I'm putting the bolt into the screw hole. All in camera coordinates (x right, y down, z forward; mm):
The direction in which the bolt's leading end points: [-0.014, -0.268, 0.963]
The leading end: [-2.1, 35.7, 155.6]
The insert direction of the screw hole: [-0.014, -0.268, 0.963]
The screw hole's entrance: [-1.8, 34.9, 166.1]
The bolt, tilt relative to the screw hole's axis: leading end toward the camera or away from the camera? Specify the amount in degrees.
0°

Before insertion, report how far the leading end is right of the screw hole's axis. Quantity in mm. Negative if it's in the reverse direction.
0

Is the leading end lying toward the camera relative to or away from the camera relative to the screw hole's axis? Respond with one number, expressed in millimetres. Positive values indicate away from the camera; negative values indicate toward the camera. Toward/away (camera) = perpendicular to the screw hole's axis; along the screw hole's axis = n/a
-2
